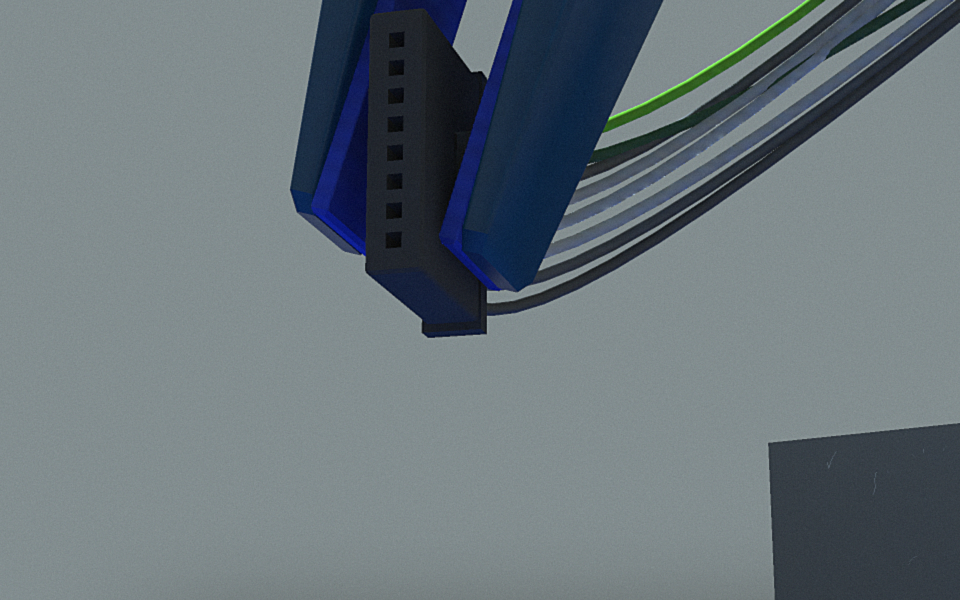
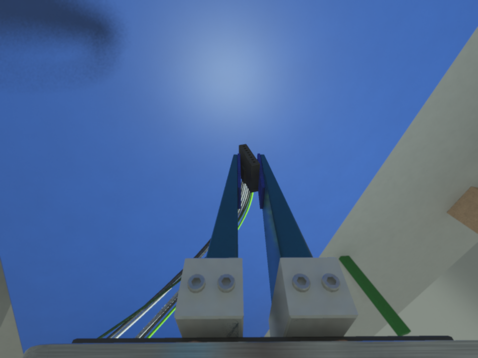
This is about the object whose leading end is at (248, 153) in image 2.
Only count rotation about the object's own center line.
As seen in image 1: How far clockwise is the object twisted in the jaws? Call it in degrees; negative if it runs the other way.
-17.3
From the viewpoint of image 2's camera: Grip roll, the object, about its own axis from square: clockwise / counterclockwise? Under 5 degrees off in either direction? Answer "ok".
counterclockwise
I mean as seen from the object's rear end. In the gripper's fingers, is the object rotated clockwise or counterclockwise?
clockwise
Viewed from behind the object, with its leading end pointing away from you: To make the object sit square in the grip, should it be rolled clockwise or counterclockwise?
counterclockwise
